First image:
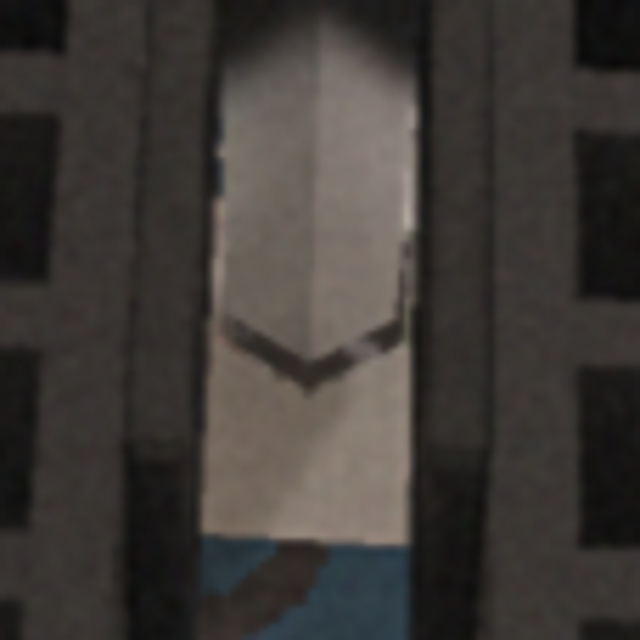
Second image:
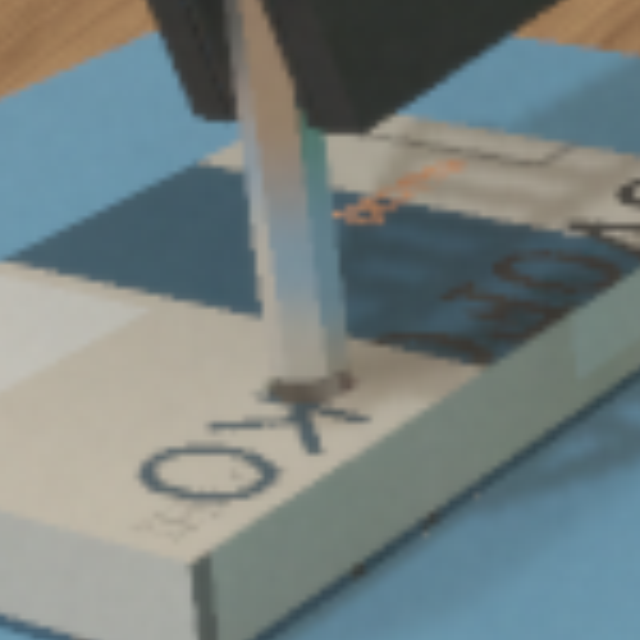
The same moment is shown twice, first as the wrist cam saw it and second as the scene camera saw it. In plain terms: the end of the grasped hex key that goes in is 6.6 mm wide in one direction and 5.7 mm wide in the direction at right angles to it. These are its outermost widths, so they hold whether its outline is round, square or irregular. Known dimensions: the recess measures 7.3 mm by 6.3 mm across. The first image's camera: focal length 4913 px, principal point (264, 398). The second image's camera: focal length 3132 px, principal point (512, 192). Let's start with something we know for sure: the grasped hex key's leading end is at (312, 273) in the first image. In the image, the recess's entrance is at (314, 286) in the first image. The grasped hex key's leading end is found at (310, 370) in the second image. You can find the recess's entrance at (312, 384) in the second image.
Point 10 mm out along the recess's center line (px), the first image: (302, 188)
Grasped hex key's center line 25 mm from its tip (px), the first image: (321, 5)
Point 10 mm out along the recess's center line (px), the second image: (302, 268)
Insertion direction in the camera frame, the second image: [0.05, 0.94, 0.35]
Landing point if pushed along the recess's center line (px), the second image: (311, 384)
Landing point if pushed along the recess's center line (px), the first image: (314, 284)
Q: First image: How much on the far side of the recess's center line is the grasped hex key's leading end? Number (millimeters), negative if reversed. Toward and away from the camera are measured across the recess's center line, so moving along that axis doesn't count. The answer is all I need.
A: 0.1
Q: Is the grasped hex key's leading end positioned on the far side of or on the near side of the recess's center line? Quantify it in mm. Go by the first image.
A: Far side, 0.1 mm
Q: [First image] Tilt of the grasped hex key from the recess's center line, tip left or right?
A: Left
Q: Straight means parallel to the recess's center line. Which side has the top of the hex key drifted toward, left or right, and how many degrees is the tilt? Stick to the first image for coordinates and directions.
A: Right, 3°
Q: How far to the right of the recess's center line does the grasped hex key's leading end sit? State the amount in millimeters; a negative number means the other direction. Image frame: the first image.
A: 0.0
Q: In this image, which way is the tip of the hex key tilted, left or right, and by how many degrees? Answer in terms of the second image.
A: Right, 2 degrees
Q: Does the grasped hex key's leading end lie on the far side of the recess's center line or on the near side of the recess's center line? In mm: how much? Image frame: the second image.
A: Near side, 0.1 mm
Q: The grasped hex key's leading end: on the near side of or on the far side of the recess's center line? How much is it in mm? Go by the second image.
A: Near side, 0.1 mm
